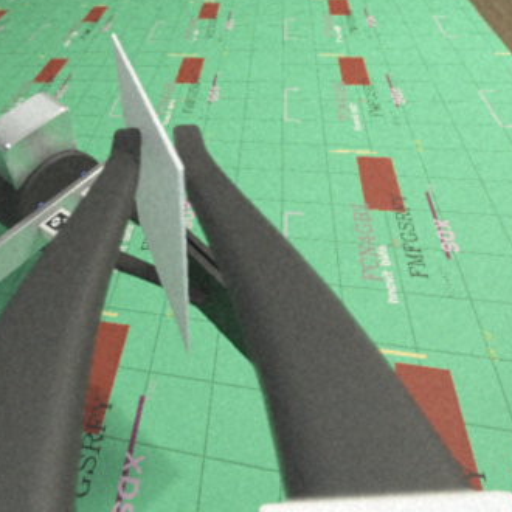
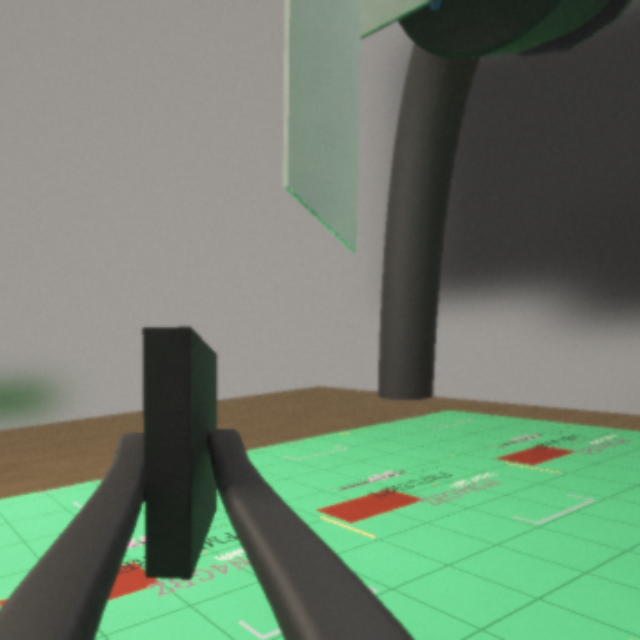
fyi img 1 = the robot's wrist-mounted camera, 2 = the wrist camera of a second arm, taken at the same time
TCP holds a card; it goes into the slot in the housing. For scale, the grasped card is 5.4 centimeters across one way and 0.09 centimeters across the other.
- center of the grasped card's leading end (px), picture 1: x=162, y=281
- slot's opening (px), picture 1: x=216, y=266
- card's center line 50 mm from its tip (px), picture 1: x=151, y=190
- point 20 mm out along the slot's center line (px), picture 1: x=218, y=239
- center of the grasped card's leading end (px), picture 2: x=326, y=226
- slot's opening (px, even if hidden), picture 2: x=188, y=344
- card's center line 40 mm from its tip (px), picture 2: x=330, y=28
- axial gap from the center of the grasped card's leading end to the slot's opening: 24 mm
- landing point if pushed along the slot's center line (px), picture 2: x=325, y=342
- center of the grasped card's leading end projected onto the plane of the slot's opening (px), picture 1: x=165, y=313

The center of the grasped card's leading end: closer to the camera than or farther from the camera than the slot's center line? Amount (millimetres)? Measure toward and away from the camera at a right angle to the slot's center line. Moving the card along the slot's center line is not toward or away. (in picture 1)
closer, 21 mm

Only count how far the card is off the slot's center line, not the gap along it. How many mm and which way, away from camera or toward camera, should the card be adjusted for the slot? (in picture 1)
21 mm away from the camera.

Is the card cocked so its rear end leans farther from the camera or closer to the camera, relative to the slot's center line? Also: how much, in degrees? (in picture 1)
farther, 1°

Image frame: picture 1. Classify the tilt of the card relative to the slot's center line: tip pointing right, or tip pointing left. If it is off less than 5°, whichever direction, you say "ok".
ok

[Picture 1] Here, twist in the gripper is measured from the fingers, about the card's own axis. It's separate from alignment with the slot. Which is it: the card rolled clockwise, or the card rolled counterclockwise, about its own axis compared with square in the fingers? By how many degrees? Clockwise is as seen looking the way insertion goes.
counterclockwise, 16°

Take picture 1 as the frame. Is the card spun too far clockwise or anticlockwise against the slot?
clockwise

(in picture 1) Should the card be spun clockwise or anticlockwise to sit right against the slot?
anticlockwise

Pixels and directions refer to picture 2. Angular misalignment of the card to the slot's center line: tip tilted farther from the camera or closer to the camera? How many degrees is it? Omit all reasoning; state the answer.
farther, 1°

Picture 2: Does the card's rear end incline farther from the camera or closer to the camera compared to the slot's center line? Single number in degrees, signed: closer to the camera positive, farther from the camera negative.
+1
